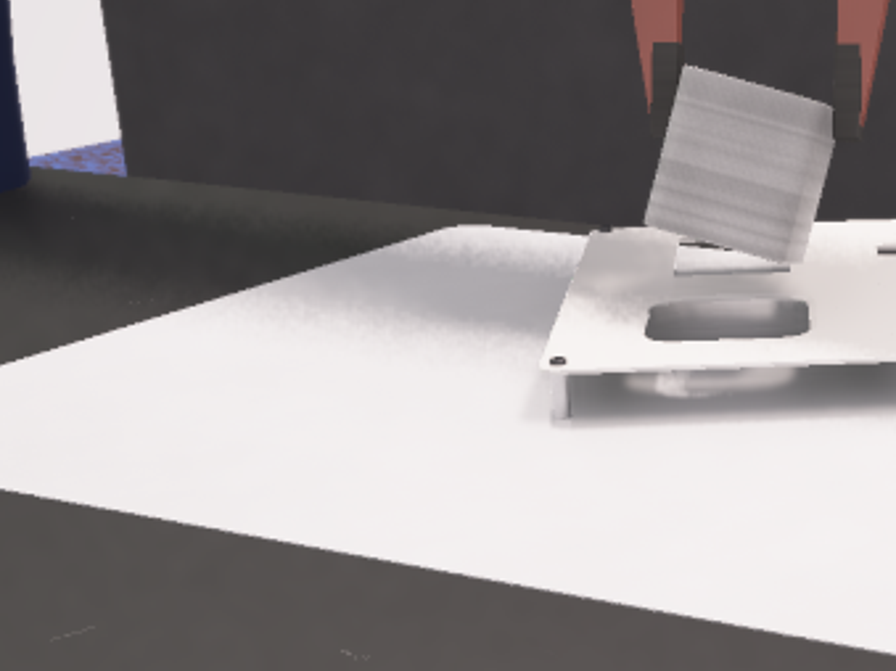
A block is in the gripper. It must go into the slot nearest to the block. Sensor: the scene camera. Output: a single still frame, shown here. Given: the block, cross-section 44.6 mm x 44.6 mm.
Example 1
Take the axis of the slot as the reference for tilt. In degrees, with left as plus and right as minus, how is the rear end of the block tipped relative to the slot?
-17°
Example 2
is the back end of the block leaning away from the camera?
yes
